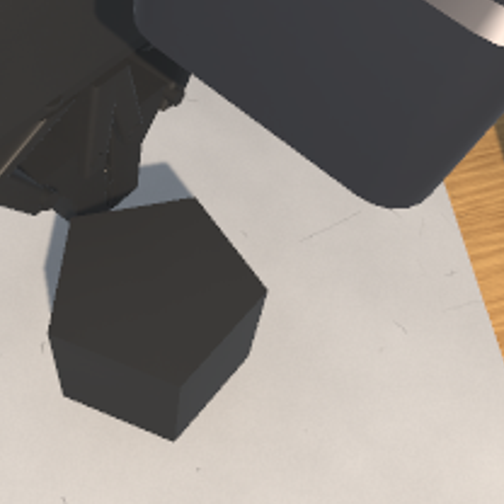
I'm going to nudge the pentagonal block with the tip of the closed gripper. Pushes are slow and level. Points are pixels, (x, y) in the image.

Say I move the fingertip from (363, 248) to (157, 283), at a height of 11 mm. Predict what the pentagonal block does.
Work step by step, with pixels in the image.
In the image, it goes mostly left.
The center of mass is at (152, 317). Projected to the push's height, it's at (151, 329).
The push's line passes above the center of mass.
Pushing left, above the center of mass, turns it counterclockwise.
Answer: It slides, and turns counterclockwise by about 20° (seen from above).
